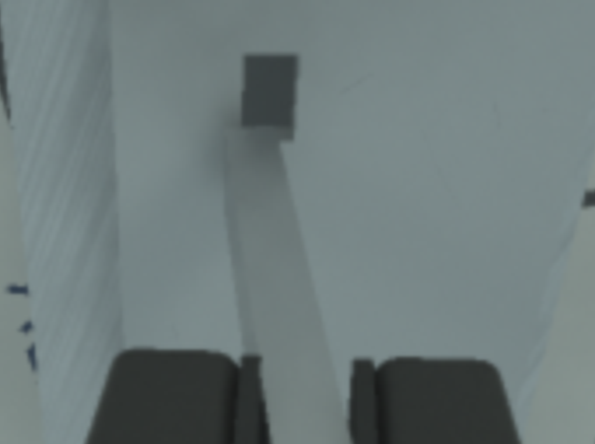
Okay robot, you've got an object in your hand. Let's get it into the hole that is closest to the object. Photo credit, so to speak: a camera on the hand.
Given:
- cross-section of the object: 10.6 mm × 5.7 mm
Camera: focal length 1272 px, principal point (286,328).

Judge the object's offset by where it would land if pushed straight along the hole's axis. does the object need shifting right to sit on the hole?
yes
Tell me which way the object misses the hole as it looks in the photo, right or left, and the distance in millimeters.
Left, 3.3 millimeters
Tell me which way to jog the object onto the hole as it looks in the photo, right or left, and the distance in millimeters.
Right, 3.3 millimeters
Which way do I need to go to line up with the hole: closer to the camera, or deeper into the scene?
Closer to the camera.
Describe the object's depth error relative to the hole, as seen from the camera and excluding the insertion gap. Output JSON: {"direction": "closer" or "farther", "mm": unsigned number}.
{"direction": "farther", "mm": 7.6}
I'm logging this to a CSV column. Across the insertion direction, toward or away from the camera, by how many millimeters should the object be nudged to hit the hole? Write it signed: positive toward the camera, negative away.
7.6
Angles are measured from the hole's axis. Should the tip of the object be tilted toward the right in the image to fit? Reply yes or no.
yes
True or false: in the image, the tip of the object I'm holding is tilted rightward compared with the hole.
False
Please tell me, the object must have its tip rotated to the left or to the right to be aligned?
To the right.
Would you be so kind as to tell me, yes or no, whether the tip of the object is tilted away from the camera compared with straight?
Yes
